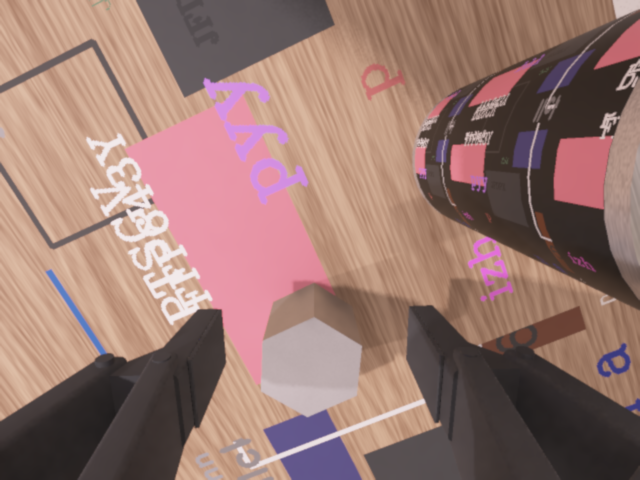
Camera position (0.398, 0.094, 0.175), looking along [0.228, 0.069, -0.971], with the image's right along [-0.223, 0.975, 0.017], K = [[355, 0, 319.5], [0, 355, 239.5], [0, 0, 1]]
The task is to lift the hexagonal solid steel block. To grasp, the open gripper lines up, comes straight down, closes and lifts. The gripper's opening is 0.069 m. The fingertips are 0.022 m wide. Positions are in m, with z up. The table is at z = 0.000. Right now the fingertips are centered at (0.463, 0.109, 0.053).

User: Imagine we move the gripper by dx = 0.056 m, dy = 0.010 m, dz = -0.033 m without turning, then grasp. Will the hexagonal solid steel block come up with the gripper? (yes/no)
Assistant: no

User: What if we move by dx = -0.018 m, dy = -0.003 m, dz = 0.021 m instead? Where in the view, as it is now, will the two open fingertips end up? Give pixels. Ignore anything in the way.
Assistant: (208, 316) and (432, 313)

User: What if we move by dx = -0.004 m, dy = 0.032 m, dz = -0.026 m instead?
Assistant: (311, 313) and (463, 311)
